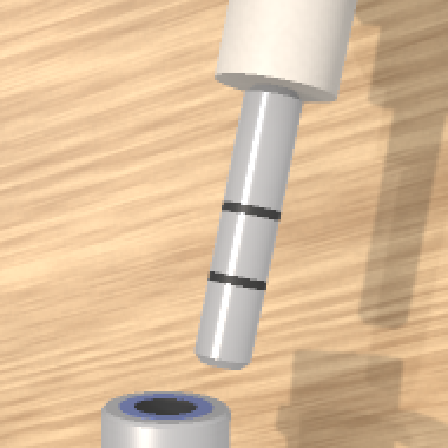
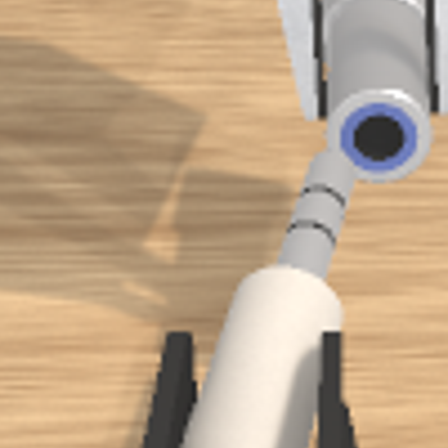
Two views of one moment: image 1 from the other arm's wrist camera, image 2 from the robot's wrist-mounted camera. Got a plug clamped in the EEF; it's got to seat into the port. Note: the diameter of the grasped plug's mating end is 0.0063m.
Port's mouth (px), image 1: (165, 406)
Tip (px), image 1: (220, 365)
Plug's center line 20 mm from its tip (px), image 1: (256, 183)
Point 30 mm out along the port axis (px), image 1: (169, 123)
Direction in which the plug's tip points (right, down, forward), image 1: [-0.18, 0.97, 0.15]
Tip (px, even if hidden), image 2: (334, 166)
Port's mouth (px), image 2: (378, 137)
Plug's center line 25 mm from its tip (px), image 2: (296, 284)
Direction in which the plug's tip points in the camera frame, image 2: [0.17, -0.57, 0.80]
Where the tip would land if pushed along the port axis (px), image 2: (334, 151)
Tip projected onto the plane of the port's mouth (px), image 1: (219, 403)
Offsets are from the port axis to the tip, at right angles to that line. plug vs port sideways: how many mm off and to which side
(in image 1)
5.9 mm, right
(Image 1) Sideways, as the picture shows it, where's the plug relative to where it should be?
Too far right
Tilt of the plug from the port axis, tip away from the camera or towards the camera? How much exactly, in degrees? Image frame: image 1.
7 deg towards
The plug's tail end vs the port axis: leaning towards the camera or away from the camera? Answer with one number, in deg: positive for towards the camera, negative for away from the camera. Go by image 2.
-7
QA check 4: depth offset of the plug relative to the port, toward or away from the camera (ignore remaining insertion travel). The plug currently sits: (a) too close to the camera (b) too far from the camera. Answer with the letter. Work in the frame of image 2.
b
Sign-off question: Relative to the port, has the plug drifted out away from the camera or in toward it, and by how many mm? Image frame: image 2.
Out away from the camera, 2.0 mm
